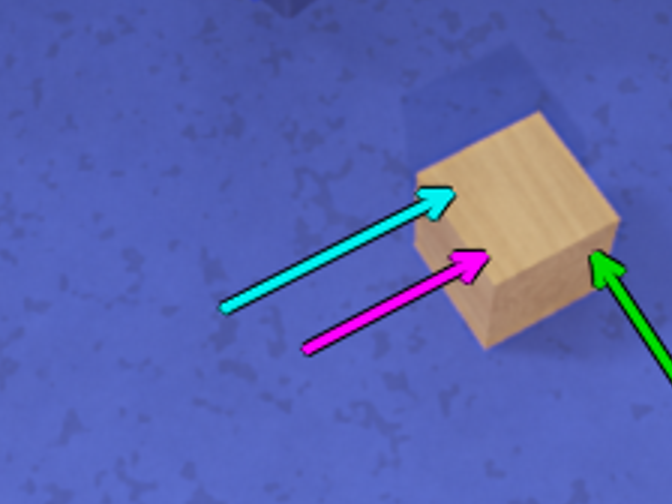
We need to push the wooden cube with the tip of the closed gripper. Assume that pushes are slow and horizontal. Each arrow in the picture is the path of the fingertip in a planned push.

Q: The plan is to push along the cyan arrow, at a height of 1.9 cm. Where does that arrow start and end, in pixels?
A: From [224, 308] to [448, 193]

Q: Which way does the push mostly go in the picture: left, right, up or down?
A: right

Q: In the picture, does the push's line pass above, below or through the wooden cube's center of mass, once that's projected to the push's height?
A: Above it

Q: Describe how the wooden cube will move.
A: It slides, and turns clockwise by about 15° (seen from above).
